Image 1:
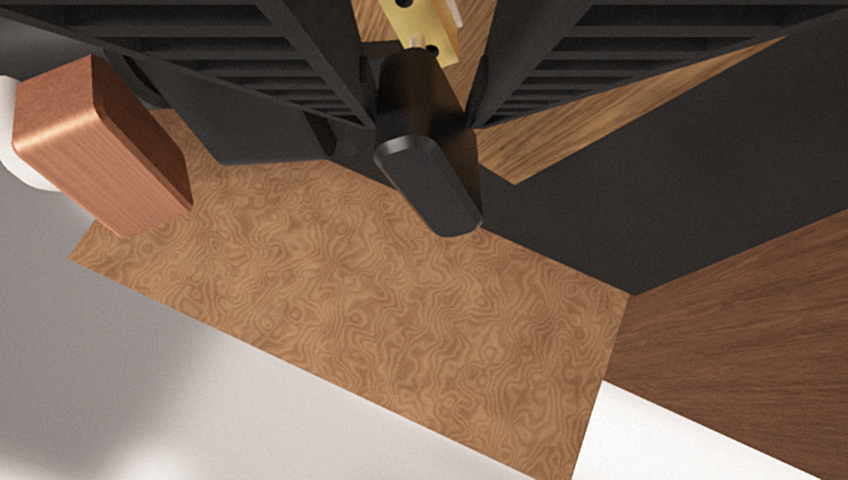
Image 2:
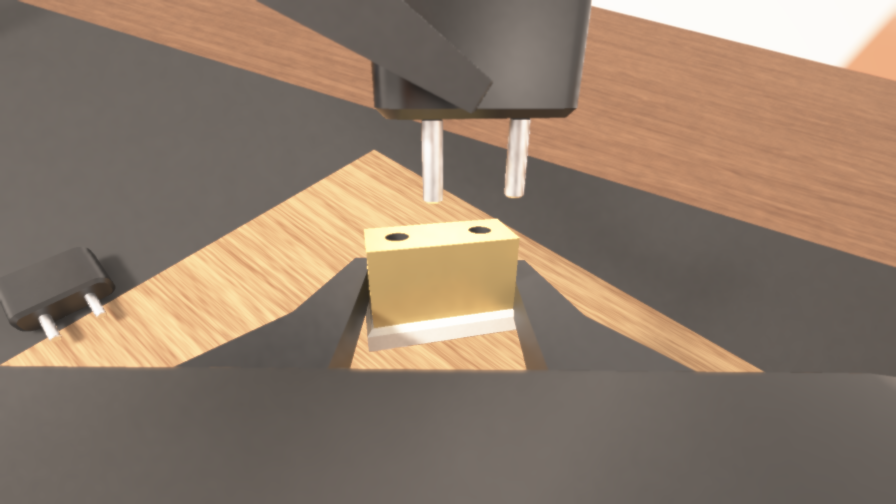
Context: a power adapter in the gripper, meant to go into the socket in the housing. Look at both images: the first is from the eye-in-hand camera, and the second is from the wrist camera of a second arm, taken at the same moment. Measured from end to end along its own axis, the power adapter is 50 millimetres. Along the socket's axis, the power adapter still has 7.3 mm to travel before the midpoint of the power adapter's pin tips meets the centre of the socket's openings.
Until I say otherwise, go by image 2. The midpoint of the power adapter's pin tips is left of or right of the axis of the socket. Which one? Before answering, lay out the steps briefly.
Tip at [474, 198], socket at [439, 233]
Gap along the axis ≈ 7.3 mm
Pushed straight in, it lands at [473, 229]
Its miss has a component of 34.1 px right
Scale that way ≈ 4.39 px/mm
Offset = 34.1 / 4.39 = 7.8 mm
Answer: right
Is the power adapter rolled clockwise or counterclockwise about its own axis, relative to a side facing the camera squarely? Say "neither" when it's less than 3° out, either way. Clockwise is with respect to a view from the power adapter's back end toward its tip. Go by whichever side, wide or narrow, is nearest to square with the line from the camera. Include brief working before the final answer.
Across its tip, its midline runs from [423, 202] to [522, 195]
Square to the camera, that would run from [423, 197] to [527, 200]
So it's rolled about 19° counterclockwise
Answer: counterclockwise
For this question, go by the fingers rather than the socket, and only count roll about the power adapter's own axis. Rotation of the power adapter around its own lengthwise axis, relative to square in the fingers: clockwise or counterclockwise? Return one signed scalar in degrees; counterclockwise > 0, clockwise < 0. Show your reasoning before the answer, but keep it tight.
Across its tip, its midline runs from [423, 202] to [522, 195]
Square in the fingers, that would run from [424, 196] to [527, 201]
So it's rolled about 24° counterclockwise
Answer: 24
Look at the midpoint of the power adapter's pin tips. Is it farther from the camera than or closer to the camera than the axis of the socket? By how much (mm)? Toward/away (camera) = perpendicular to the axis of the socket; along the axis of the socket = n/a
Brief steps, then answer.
Image 2: tip at [474, 198], socket at [439, 233]
Image 1: tip at [431, 63], socket at [417, 26]
Let g be the gap along the axis, d the offset away from image 2's camera, and s the offset to the right in image 2
s ≈ 7.8 mm
In image 2 it looks 7.7 mm out along the axis: 0.94 g + 0.35 d - 0.02 s = 7.7
In image 1 it looks 4.1 mm across the axis (right is positive): 0.99 d + 0.16 s = 4.1
Solving: g = 7.3 mm, d = 2.9 mm
Answer: 2.9 mm farther
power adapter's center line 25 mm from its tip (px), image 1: [432, 124]
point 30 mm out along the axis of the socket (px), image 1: [417, 97]
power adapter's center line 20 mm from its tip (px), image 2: [478, 101]
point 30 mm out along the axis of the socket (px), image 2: [438, 86]
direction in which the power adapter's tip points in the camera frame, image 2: [0.00, 0.92, 0.40]
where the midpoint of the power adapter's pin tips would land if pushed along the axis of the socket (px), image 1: [431, 48]
